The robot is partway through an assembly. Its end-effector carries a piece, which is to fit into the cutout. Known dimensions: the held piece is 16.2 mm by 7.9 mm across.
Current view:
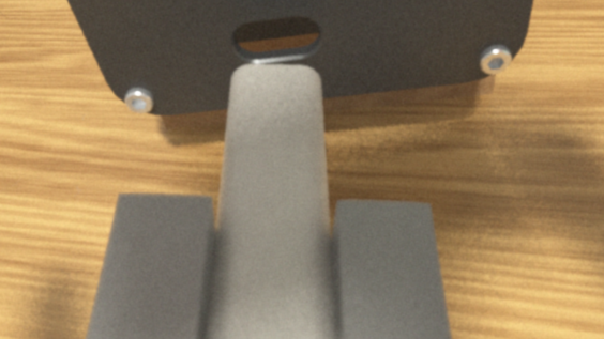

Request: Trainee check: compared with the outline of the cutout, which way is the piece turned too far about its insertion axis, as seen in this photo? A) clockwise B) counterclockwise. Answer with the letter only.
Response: A
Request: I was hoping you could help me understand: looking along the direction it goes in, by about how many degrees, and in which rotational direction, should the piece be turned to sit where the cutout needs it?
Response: 11° counterclockwise
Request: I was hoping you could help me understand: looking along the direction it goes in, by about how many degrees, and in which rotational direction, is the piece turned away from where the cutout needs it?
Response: 11° clockwise
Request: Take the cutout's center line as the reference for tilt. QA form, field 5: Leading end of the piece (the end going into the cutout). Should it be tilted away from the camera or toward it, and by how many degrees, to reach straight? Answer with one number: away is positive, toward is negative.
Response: -5°
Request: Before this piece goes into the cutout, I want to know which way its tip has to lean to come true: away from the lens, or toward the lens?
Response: Toward the lens
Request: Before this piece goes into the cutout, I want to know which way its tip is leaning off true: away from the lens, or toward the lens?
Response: Away from the lens
